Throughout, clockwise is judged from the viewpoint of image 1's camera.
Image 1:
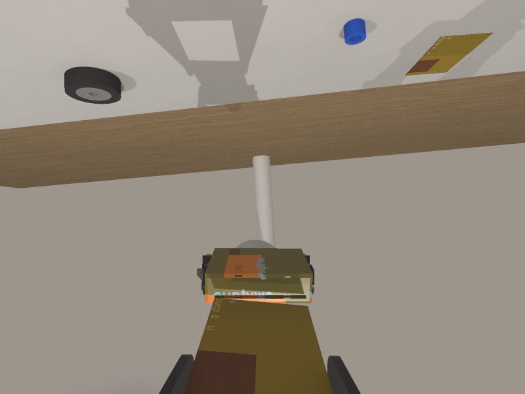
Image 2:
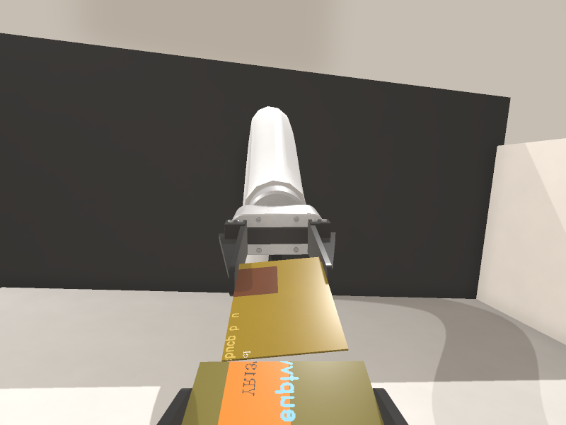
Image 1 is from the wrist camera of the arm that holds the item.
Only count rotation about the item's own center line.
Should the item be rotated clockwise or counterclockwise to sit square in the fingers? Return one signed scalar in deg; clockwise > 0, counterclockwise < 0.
-5
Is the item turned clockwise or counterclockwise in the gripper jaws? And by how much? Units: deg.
Clockwise, 5°
